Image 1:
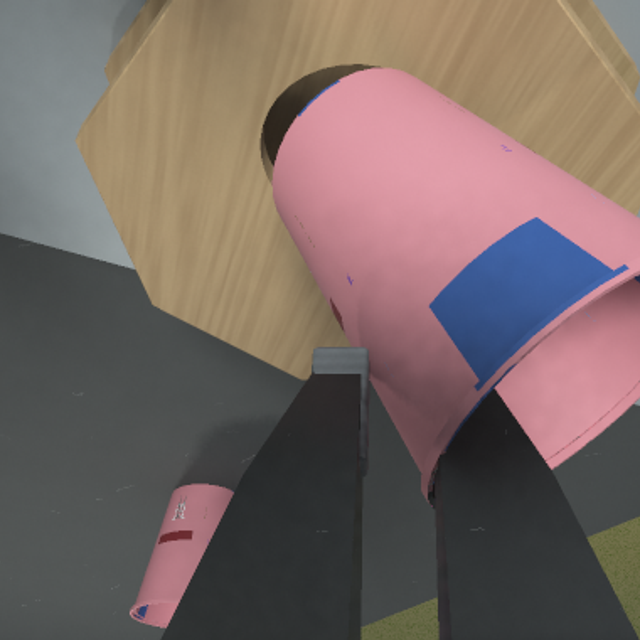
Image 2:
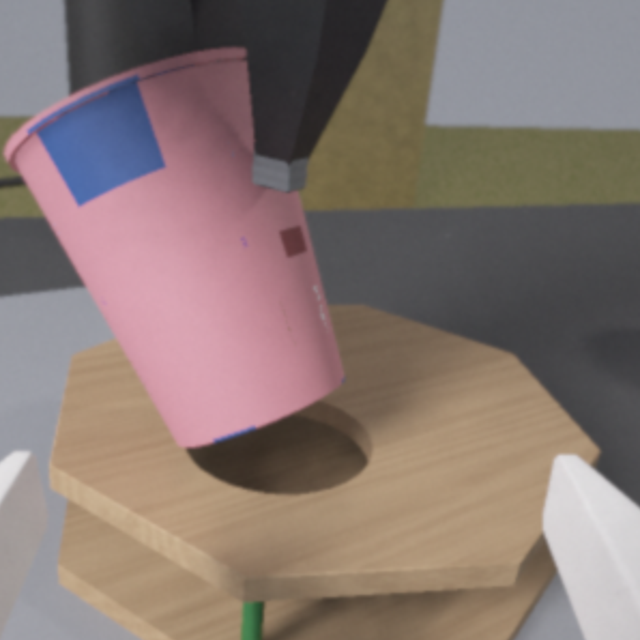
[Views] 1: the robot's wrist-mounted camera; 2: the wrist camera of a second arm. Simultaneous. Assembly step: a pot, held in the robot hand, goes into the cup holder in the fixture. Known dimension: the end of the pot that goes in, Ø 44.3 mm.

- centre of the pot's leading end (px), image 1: (359, 164)
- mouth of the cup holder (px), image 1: (360, 160)
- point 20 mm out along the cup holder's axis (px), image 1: (358, 215)
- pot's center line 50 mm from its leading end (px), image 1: (490, 306)
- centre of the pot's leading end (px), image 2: (261, 409)
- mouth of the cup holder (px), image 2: (278, 438)
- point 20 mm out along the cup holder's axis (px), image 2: (284, 371)
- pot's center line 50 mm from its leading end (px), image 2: (184, 218)
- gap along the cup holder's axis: 12.0 mm
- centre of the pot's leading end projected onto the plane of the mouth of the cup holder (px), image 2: (259, 450)
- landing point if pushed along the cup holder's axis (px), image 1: (361, 132)
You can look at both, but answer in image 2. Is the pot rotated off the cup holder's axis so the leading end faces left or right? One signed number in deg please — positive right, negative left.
26
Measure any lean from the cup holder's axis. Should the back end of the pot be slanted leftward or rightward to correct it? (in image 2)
It should be slanted rightward.
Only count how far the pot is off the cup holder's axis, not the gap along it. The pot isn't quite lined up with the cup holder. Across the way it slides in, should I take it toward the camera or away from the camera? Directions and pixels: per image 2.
away
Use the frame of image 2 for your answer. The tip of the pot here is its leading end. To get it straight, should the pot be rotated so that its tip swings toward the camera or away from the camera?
Away from the camera
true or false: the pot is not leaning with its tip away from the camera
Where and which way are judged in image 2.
true
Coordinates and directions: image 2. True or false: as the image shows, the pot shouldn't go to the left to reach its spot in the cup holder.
True
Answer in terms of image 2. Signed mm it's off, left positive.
4.9 mm
